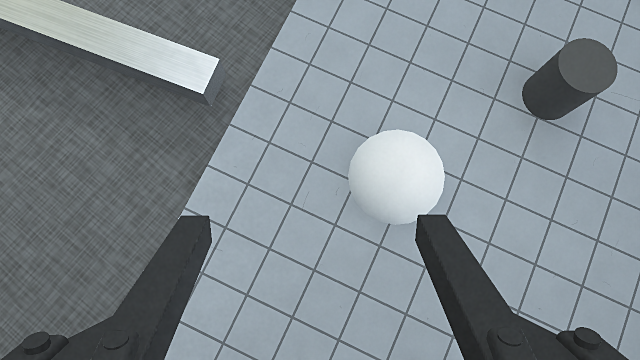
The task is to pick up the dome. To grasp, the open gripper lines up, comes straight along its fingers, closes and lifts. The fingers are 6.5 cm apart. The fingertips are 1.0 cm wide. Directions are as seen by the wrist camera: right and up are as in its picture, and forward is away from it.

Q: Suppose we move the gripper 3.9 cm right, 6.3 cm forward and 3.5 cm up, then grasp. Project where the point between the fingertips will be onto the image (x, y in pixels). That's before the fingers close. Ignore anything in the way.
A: [399, 138]

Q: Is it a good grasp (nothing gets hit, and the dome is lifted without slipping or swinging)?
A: No.

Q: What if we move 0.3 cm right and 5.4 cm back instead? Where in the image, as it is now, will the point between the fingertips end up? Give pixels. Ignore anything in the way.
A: [323, 259]

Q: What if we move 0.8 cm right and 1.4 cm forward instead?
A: [336, 224]

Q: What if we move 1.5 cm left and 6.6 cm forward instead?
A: [282, 213]

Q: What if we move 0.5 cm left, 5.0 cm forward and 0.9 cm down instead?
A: [304, 237]
